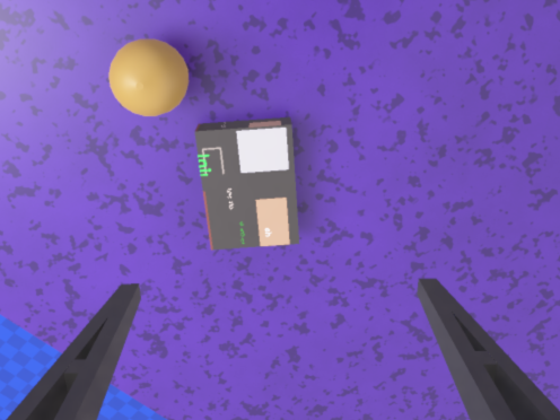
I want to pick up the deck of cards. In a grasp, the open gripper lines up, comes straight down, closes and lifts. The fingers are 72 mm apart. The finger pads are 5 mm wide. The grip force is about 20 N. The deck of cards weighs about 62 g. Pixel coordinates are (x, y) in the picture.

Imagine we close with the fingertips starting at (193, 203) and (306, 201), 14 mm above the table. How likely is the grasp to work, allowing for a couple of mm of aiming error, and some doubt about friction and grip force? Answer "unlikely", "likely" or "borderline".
borderline
